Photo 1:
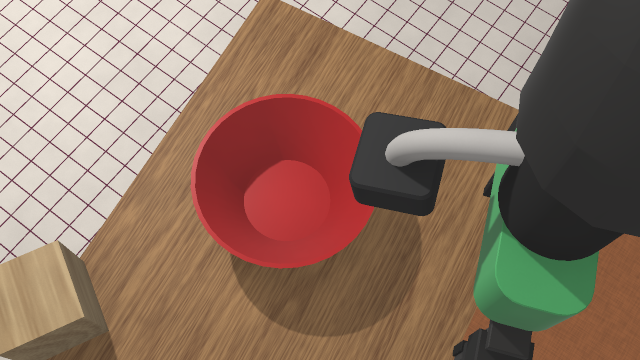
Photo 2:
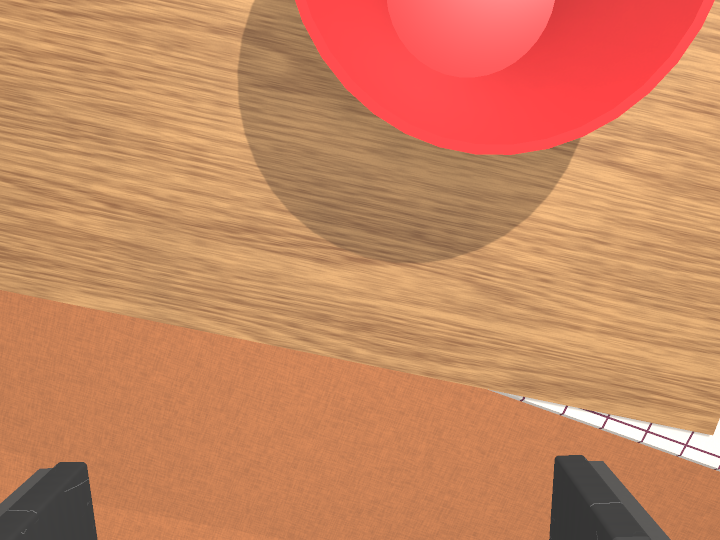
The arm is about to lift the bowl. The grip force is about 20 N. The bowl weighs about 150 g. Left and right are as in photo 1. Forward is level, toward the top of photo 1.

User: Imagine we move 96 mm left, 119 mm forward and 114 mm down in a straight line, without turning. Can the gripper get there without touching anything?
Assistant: No
